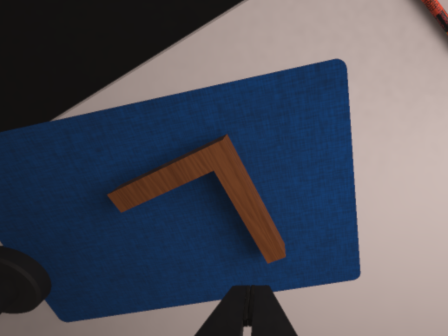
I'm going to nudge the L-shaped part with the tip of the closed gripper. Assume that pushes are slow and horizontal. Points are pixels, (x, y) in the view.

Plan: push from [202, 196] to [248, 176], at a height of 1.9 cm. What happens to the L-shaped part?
It slides along with almost no turn.

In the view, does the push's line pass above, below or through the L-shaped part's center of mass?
Through it

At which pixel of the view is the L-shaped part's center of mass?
[213, 192]
